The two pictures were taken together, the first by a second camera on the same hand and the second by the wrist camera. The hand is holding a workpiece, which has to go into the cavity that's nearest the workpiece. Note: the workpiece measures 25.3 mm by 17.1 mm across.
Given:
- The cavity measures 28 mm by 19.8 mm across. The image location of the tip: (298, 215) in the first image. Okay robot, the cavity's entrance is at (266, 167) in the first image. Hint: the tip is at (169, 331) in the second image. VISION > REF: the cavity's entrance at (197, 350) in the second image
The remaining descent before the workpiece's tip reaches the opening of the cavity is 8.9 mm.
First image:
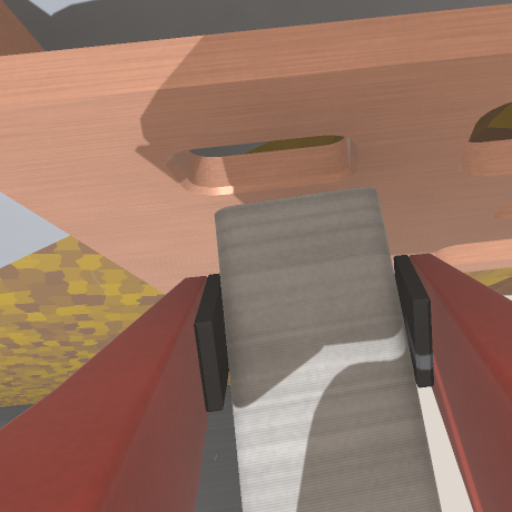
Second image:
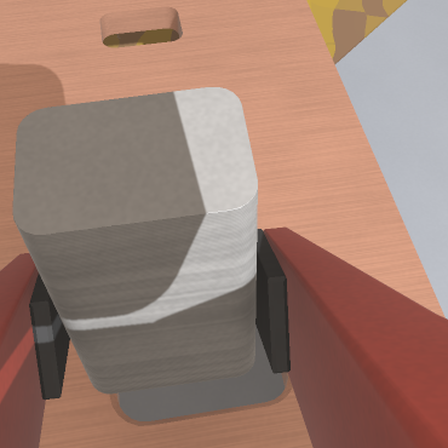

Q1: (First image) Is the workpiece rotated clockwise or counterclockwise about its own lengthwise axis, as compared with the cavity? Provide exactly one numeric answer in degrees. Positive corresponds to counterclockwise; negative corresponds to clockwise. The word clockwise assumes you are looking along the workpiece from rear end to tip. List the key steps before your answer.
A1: Across its tip, its midline runs from (219, 227) to (375, 204)
Matched to the cavity, that would run from (220, 228) to (375, 202)
So it's rolled about 3° clockwise
=> -3
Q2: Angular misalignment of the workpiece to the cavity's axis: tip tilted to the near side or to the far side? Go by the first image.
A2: far side
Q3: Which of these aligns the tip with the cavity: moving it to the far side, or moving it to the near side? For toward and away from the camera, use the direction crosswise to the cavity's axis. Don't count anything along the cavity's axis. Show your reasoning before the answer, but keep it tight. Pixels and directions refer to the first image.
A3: The first image: tip at (298, 215), cavity at (266, 167)
The second image: tip at (169, 331), cavity at (197, 350)
Let g be the gap along the axis, d the offset away from the first image's camera, and s the offset to the right in the first image
s ≈ 4.5 mm
In the first image it looks 8.0 mm out along the axis: 0.93 g + 0.36 d - 0.01 s = 8.0
In the second image it looks 2.9 mm out along the axis: 0.44 g + 0.9 d - 0.06 s = 2.9
Solving: g = 9.0 mm, d = -0.9 mm
=> far side
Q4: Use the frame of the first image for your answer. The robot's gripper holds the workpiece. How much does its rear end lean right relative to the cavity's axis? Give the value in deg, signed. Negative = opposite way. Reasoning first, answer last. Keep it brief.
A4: Tip at (298, 215)
30 mm back along its center line: (327, 410)
If it were straight, that would be at (316, 412)
The difference has a component of 11.0 px right
At about 6.94 px/mm, that's 11.0 / 6.94 = 1.6 mm
Its rear end leans asin(1.6 / 30) = 3° that way, so its tip points left
=> 3
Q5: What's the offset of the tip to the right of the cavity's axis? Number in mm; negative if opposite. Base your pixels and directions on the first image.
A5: 4.5
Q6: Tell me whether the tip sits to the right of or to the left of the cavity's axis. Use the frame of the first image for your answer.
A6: right
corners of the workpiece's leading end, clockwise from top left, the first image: (210, 208), (379, 183), (372, 221), (227, 243)
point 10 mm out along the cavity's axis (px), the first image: (271, 225)
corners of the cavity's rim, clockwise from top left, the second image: (109, 310), (266, 287), (294, 394), (119, 423)
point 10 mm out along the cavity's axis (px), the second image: (197, 321)
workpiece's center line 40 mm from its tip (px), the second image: (138, 183)
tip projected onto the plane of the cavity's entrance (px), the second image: (171, 357)
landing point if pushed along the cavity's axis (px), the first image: (293, 164)
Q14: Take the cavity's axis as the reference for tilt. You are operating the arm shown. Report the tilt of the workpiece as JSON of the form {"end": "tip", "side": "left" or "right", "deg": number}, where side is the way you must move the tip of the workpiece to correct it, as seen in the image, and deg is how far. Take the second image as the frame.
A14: {"end": "tip", "side": "left", "deg": 3}
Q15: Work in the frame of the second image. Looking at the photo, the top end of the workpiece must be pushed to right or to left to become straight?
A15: right
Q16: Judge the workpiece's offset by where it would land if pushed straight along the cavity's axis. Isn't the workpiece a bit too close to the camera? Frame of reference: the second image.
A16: Yes
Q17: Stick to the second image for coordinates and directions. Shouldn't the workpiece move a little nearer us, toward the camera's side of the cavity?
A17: No
